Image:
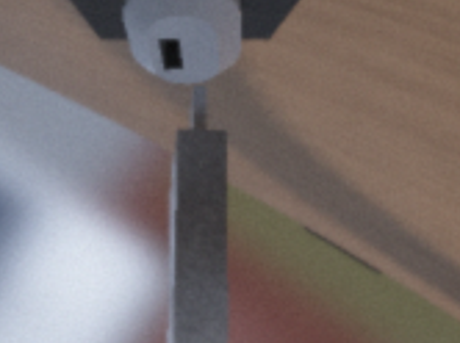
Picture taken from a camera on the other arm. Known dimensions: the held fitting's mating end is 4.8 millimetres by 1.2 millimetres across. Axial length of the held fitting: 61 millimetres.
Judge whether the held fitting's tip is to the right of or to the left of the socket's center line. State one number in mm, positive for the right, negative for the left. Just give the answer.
2.8

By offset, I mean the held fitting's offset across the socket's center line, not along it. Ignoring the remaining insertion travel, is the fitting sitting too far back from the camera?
Yes.

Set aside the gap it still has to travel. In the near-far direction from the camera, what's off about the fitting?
It's too far from the camera.

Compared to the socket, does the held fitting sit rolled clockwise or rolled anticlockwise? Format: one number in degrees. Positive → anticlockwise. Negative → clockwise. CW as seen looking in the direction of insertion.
-8

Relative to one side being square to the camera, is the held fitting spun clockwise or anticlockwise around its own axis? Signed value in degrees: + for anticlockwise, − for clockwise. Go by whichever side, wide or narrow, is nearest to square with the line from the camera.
-5

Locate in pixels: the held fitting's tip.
[197, 97]

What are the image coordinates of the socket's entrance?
[171, 54]

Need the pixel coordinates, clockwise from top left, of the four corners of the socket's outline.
[160, 40], [177, 39], [181, 68], [165, 69]

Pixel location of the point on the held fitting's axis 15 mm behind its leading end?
[196, 231]

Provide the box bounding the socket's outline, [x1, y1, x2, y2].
[160, 39, 181, 69]

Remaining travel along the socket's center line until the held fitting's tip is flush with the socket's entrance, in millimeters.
4.1 mm

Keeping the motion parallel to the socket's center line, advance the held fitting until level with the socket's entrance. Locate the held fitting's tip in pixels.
[198, 65]

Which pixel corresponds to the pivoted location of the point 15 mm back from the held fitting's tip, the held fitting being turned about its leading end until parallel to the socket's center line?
[196, 231]
